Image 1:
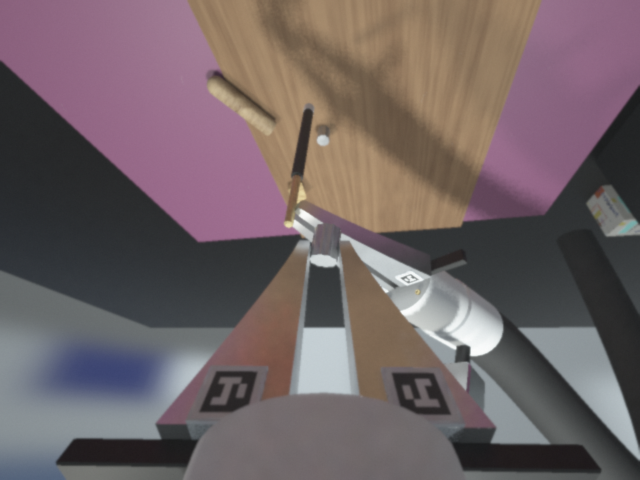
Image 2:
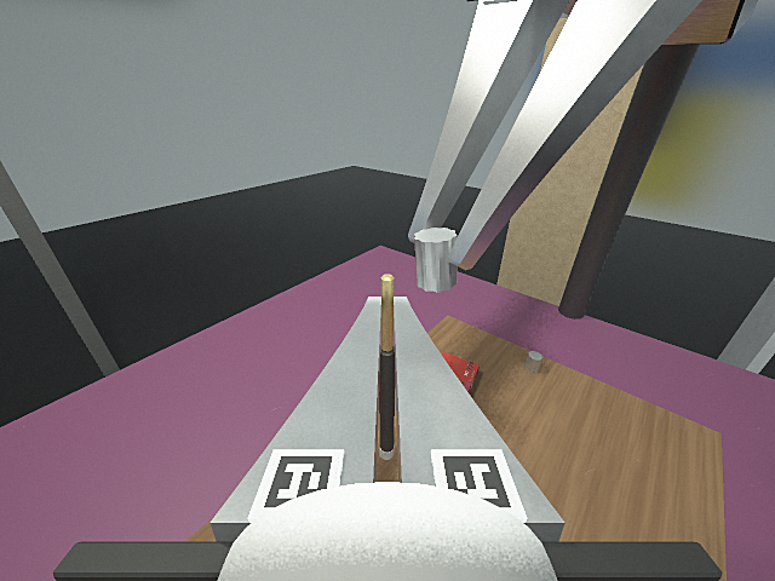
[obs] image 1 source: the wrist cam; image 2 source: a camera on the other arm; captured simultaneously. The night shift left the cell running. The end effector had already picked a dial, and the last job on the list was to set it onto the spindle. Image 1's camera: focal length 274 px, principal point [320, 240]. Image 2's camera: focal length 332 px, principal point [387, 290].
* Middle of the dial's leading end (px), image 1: [328, 230]
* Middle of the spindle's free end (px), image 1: [288, 225]
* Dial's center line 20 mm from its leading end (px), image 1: [323, 256]
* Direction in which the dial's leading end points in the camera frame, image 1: [0.15, -0.86, 0.48]
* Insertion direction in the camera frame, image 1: [0.08, -0.83, 0.55]
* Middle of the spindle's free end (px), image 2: [387, 275]
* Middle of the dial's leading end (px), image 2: [436, 282]
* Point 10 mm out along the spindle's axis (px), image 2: [387, 258]
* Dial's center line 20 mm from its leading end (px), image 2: [435, 241]
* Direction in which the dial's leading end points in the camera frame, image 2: [0.10, 0.87, 0.49]
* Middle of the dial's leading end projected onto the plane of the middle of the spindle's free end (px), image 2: [435, 294]
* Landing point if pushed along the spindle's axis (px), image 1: [328, 222]
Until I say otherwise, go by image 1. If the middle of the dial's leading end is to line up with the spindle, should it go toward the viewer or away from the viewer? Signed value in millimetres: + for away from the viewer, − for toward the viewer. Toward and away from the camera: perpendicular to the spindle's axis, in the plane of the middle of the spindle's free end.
9.5
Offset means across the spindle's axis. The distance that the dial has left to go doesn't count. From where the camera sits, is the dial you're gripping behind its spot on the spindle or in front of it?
In front
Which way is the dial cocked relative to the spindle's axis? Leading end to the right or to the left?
Right
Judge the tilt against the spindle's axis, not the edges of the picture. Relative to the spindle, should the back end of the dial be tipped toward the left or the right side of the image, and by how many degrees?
Toward the right side, 4 degrees
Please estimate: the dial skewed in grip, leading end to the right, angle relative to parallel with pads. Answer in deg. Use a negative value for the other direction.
8
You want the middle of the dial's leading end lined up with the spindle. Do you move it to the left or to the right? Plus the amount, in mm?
Left, 28.0 mm
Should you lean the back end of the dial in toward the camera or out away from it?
toward
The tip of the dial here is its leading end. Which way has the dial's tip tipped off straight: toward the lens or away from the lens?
Toward the lens, by 5°.
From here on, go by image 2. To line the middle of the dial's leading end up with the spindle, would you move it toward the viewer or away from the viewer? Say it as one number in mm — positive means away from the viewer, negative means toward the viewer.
16.9
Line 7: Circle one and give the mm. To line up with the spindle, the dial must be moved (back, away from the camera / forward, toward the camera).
Back, away from the camera, 16.9 mm
